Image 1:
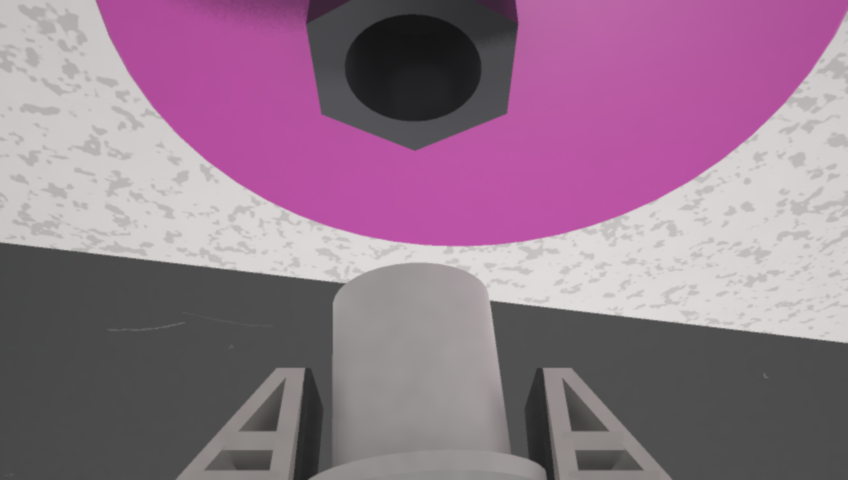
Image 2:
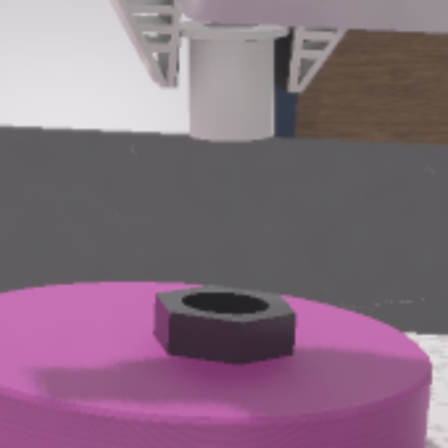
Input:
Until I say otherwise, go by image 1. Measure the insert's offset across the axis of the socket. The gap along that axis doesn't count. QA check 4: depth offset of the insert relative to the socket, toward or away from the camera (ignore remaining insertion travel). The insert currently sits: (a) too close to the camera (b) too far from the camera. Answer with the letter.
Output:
b

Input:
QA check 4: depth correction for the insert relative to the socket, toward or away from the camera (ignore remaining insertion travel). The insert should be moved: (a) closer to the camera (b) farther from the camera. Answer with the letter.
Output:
a

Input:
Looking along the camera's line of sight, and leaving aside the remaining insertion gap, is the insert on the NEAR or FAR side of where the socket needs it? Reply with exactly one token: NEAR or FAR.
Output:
FAR

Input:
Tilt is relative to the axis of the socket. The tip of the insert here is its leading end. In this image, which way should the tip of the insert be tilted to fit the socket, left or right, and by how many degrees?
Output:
Right, 4 degrees

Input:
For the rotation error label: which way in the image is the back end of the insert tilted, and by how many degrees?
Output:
Right, 4°

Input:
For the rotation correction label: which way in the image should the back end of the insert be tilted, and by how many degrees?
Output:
Left, 4°
